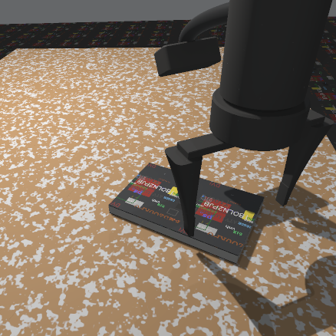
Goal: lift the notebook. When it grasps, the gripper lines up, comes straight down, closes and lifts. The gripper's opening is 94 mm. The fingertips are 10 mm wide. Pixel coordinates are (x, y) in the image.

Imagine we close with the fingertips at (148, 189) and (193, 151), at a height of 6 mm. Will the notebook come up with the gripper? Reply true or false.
false
